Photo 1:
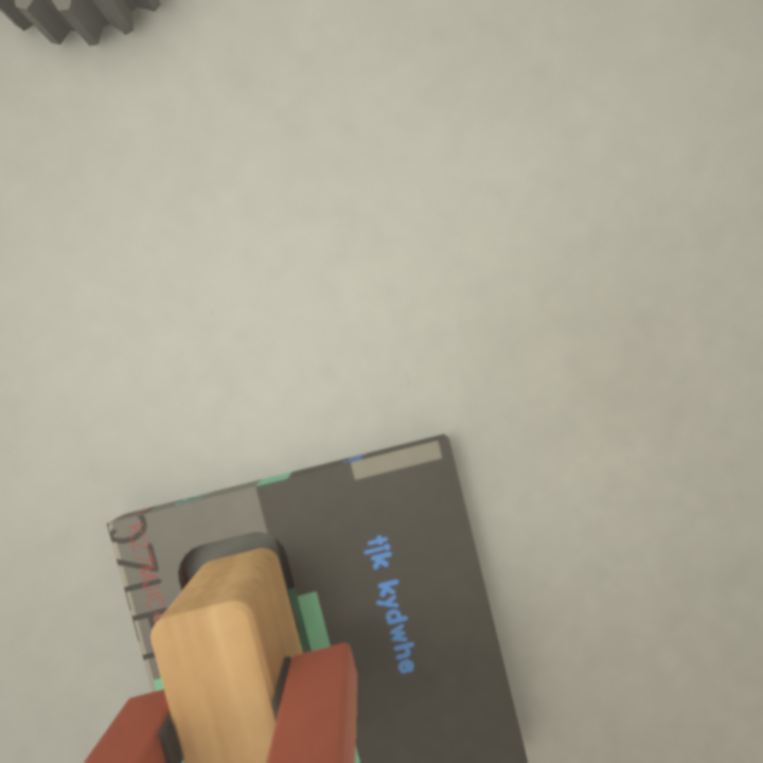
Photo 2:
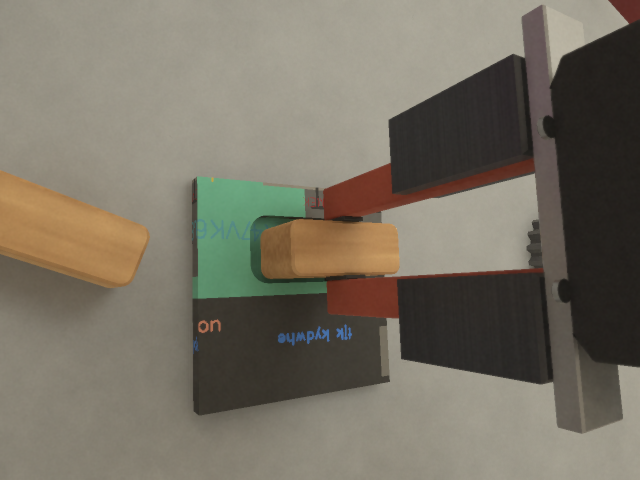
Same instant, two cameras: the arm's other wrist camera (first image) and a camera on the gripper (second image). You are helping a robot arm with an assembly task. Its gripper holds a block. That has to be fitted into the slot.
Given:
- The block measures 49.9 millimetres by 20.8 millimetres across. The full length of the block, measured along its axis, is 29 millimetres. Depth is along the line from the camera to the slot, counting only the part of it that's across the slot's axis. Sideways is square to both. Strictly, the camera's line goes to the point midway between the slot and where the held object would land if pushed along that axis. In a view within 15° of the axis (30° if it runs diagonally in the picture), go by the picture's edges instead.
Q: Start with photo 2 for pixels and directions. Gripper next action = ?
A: It's lined up and straight, so slide it straight in.
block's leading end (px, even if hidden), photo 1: [260, 645]
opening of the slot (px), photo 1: [253, 645]
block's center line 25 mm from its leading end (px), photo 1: [234, 715]
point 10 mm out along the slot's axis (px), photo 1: [243, 669]
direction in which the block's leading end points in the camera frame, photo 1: [-0.02, -0.03, 1.00]
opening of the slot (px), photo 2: [311, 249]
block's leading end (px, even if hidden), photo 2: [312, 254]
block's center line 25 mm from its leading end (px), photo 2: [343, 249]
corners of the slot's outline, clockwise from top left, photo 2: [249, 214], [363, 220], [365, 280], [250, 283]
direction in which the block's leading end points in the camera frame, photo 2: [-0.51, 0.11, 0.86]
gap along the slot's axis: 1.1 mm
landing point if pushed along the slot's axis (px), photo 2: [311, 254]
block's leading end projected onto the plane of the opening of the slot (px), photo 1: [261, 643]
